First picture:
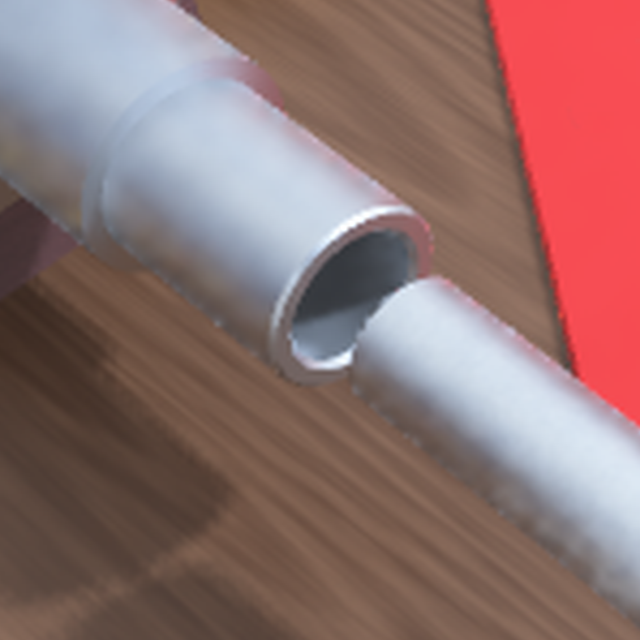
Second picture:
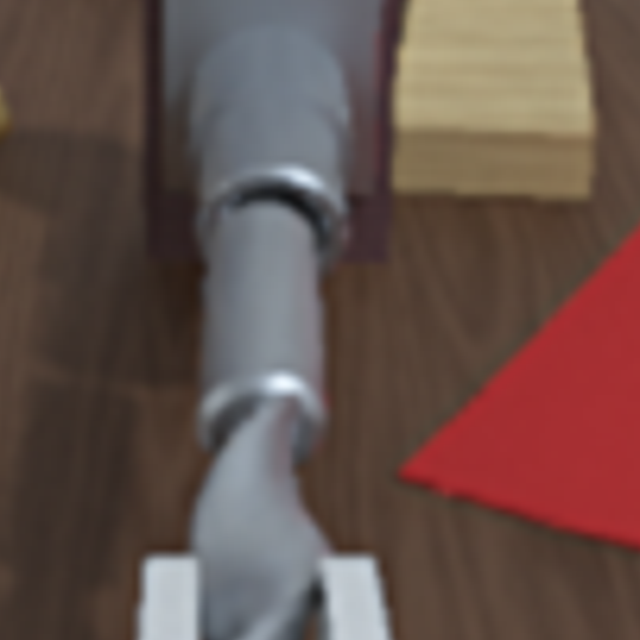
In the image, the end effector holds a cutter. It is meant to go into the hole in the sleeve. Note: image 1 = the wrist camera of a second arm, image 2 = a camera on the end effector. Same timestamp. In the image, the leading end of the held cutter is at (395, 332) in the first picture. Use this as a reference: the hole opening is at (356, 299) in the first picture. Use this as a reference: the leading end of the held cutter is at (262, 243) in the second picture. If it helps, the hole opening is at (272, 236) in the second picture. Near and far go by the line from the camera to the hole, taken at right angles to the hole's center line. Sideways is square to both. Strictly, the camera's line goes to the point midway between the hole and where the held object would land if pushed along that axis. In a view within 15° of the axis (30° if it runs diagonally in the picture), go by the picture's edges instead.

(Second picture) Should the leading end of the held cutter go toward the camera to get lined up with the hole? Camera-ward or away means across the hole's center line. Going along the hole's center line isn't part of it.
No

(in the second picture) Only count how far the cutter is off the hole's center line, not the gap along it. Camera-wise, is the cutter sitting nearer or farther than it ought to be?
nearer

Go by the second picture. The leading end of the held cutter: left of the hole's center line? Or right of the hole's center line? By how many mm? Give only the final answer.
1 mm left

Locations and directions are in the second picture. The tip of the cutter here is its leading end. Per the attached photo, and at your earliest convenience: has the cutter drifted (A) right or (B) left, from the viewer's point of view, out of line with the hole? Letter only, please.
B
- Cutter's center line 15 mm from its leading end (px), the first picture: (527, 436)
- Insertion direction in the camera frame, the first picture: [-0.75, -0.48, 0.46]
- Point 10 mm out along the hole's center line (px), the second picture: (273, 277)
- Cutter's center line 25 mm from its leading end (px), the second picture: (262, 360)
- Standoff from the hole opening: 7 mm
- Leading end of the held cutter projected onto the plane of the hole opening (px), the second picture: (262, 217)
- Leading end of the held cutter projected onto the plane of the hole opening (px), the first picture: (340, 288)
